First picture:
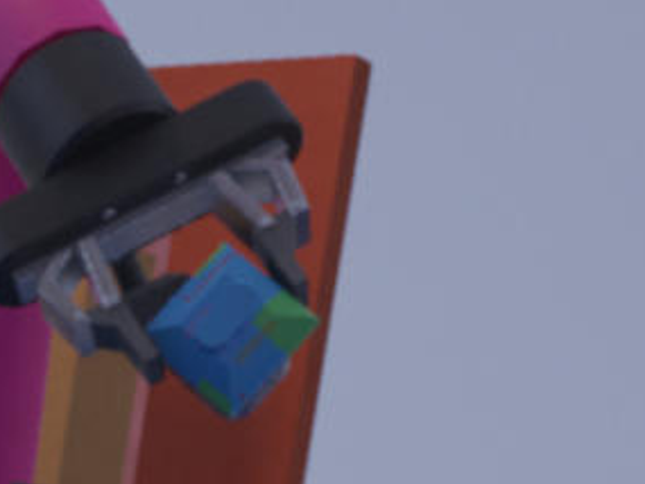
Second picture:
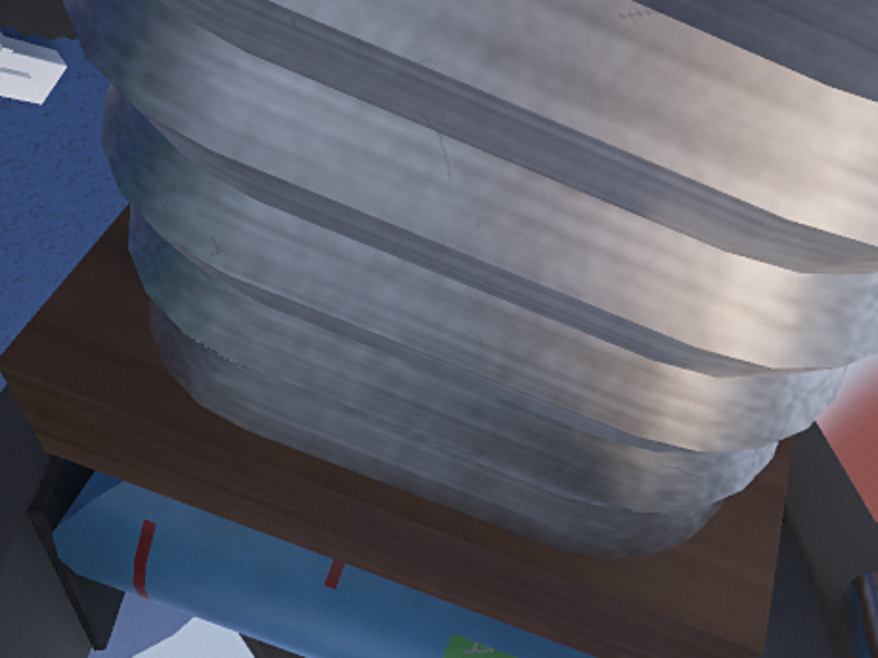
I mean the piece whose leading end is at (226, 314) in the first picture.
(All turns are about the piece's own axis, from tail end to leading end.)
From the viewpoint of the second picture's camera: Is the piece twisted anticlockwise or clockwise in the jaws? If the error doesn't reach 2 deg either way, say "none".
clockwise

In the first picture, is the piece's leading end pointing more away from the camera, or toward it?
toward

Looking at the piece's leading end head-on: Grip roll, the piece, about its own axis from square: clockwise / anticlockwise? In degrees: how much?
anticlockwise, 19 deg

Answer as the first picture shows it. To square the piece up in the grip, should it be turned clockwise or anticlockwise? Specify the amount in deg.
clockwise, 19 deg

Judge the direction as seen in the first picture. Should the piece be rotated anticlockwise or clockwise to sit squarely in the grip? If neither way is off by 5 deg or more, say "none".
clockwise
